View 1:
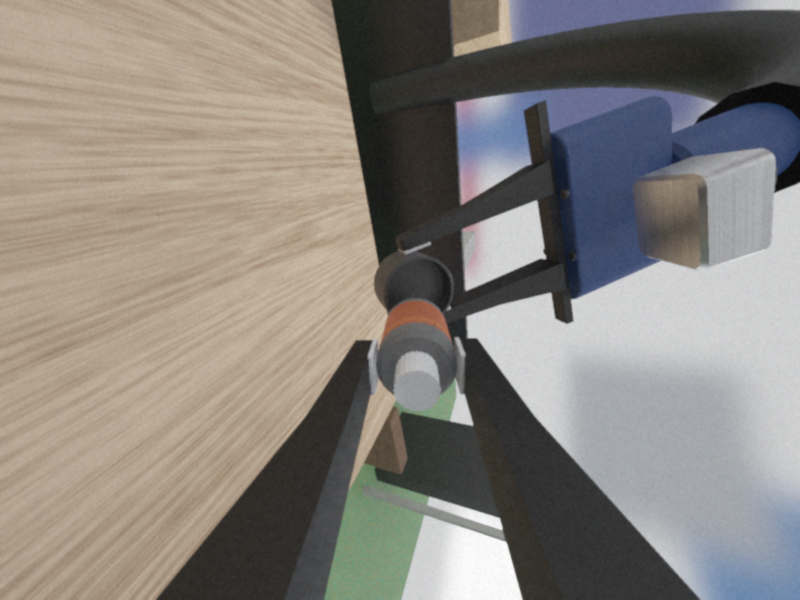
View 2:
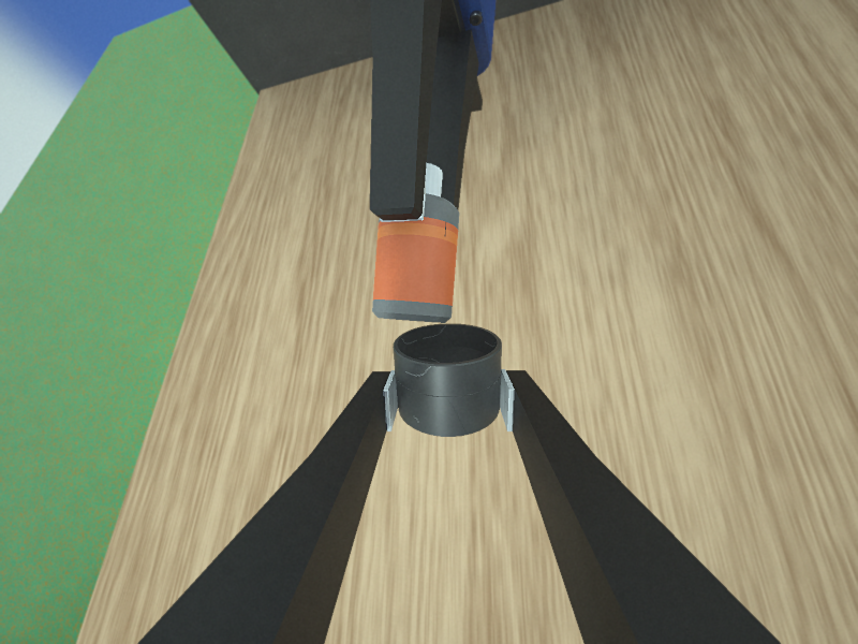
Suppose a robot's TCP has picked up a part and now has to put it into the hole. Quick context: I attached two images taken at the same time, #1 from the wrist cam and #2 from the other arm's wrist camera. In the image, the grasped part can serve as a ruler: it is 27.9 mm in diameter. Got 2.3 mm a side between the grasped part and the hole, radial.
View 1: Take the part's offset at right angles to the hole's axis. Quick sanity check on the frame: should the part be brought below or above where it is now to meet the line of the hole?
Above

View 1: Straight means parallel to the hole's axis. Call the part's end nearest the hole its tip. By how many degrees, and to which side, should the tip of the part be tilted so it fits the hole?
19° to the left

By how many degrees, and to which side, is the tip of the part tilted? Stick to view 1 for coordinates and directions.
19° to the right

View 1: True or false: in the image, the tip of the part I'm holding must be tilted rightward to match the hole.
False

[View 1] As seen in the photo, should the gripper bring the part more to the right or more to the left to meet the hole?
It should bring it more to the right.
